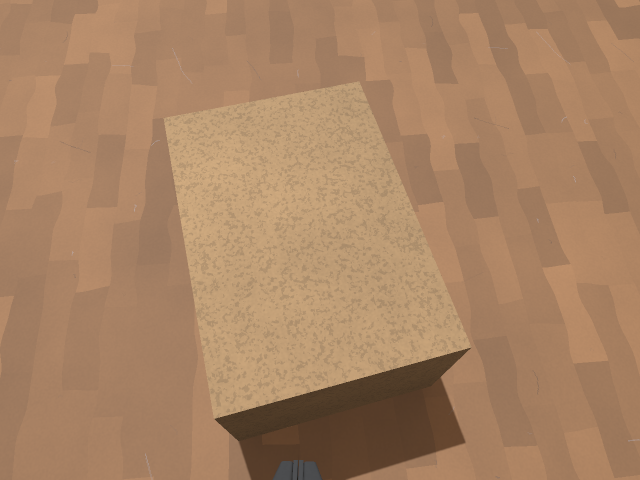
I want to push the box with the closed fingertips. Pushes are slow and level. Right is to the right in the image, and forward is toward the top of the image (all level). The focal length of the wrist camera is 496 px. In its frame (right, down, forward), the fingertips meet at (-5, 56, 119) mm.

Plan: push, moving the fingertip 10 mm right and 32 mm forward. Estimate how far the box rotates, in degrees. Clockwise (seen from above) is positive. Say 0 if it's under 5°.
-7

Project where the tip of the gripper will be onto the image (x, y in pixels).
(336, 344)

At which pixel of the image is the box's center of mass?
(300, 255)

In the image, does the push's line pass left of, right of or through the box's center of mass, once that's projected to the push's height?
Right of it

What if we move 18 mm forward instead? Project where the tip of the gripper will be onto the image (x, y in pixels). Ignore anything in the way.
(299, 396)
